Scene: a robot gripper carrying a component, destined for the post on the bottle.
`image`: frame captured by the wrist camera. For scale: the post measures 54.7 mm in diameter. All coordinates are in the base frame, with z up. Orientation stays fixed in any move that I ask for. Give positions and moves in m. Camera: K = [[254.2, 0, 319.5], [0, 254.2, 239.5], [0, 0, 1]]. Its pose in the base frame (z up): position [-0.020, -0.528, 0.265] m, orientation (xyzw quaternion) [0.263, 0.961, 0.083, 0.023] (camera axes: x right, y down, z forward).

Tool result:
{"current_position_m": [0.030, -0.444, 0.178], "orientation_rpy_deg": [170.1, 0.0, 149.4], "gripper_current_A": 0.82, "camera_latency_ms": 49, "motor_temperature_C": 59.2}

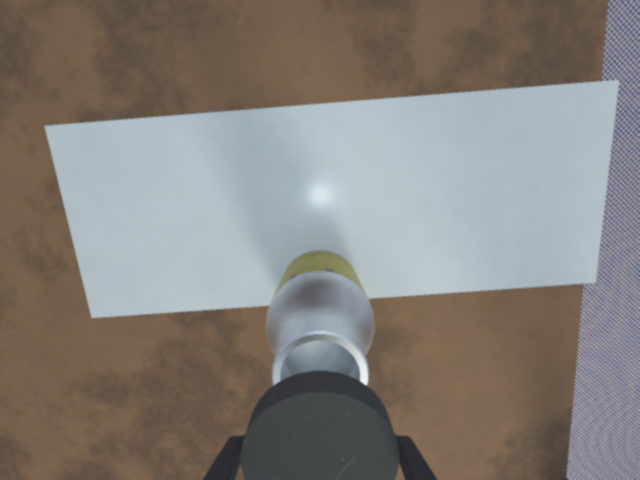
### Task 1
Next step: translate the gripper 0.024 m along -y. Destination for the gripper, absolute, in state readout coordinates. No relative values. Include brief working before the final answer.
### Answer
Now at [0.030, -0.444, 0.178]
Move by [0.000, -0.024, 0.000]
x: 0.030 + 0.000 = 0.030
y: -0.444 - 0.024 = -0.468
z: 0.178 + 0.000 = 0.178
Answer: [0.030, -0.468, 0.178]
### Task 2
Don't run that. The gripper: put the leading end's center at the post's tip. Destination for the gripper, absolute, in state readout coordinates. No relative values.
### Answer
[0.030, -0.444, 0.144]
